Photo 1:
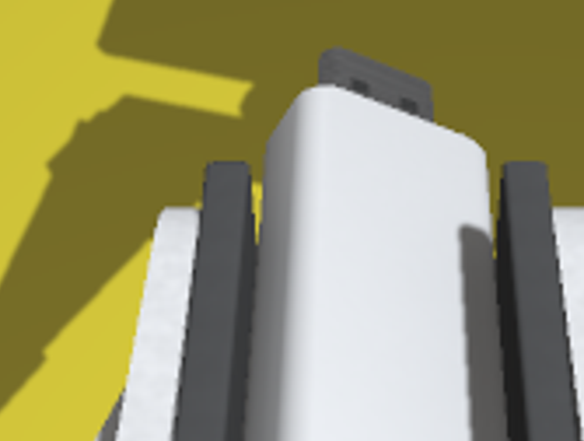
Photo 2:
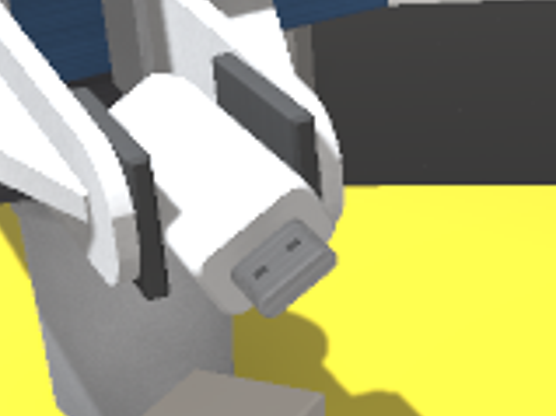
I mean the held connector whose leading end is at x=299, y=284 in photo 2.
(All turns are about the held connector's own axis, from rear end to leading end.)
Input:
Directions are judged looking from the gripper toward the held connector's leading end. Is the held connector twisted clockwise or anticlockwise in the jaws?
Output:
clockwise
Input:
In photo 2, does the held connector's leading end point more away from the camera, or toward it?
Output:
toward
